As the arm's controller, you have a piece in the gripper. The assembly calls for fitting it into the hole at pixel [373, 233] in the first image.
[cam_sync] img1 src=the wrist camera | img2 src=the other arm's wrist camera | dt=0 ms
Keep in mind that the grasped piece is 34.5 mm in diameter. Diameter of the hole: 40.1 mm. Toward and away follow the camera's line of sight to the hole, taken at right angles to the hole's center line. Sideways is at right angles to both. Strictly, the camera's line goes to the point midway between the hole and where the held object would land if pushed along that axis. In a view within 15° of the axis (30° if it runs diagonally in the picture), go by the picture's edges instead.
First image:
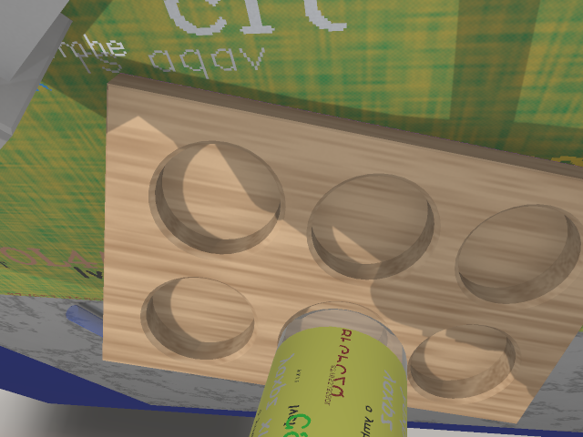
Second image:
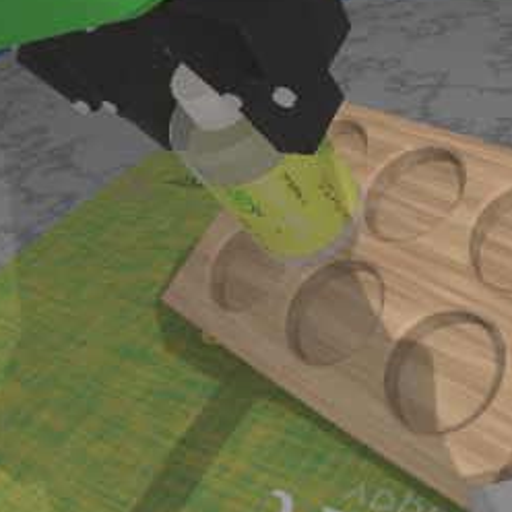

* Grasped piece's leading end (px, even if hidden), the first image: (341, 352)
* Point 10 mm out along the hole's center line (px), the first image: (377, 251)
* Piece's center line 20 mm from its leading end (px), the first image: (332, 414)
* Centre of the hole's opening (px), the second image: (330, 308)
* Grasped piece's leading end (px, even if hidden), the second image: (313, 218)
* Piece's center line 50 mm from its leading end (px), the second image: (238, 120)
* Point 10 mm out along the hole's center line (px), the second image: (314, 295)
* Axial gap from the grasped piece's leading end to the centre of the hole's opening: 38.3 mm
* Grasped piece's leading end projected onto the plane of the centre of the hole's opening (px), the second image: (374, 277)
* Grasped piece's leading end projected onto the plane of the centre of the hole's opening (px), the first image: (333, 268)

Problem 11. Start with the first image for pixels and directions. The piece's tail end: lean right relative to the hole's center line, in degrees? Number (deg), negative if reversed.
-11

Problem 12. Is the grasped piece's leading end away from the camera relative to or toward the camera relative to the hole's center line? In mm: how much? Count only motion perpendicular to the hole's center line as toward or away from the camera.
Away, 11.6 mm
